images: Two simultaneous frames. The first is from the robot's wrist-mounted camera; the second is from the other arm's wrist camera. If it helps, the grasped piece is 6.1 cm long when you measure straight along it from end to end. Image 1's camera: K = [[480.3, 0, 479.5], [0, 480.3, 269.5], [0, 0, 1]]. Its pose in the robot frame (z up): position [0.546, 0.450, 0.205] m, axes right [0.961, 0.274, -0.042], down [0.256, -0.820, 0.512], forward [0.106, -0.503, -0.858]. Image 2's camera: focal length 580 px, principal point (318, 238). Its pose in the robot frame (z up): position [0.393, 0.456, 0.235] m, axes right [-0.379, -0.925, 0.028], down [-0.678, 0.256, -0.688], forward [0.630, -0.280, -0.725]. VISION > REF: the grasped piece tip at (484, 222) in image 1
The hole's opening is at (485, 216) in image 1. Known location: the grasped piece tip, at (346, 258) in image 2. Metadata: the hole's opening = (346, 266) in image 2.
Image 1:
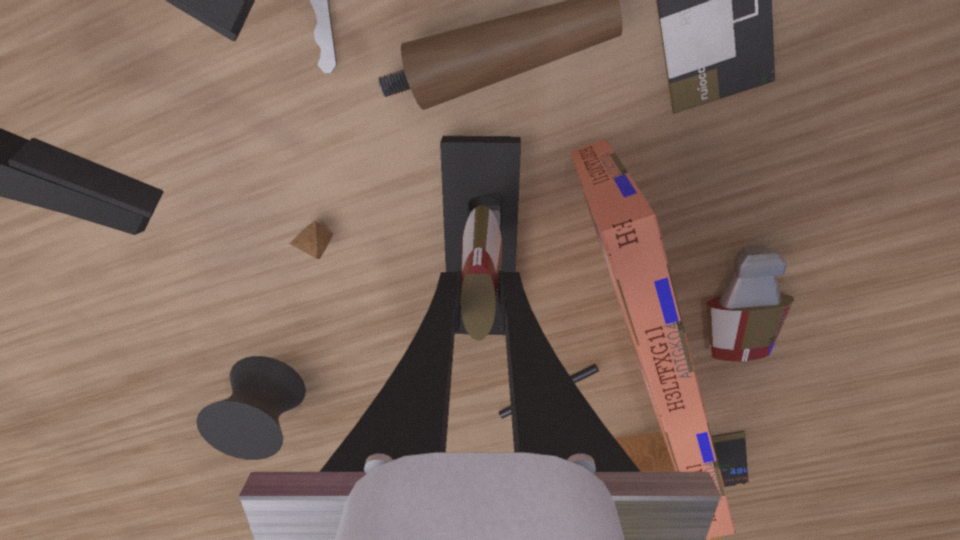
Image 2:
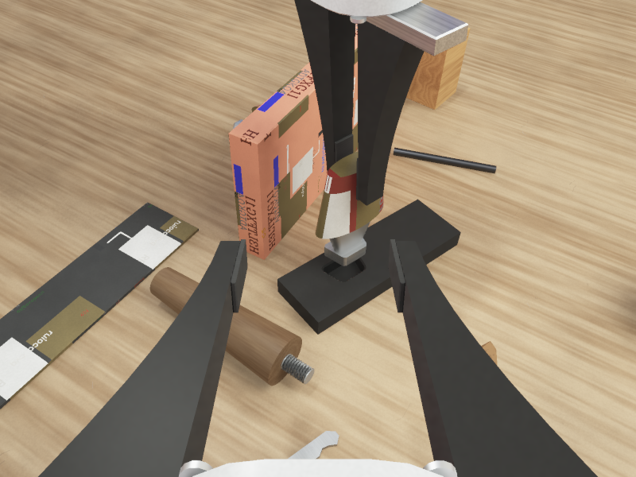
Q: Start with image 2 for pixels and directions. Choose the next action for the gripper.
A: It's lined up and straight, so slide it straight in.
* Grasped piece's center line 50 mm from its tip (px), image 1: (479, 285)
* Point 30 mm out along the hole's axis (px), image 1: (482, 248)
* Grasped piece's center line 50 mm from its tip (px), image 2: (353, 182)
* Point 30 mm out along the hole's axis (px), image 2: (350, 225)
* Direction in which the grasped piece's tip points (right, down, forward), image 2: [-0.03, 0.69, 0.73]
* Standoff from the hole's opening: 0.007 m
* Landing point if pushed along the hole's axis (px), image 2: (345, 266)
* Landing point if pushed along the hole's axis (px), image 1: (485, 215)
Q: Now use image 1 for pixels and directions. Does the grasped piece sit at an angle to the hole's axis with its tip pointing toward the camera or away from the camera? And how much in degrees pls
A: 0°
